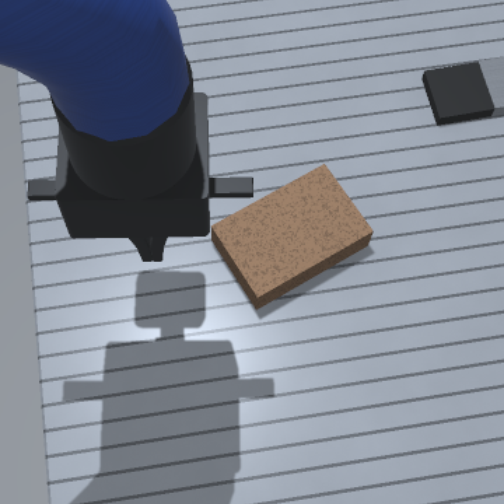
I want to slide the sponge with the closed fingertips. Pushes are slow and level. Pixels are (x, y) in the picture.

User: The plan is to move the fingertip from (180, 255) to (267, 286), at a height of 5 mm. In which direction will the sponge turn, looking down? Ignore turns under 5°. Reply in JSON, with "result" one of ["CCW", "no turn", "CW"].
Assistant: {"result": "CCW"}
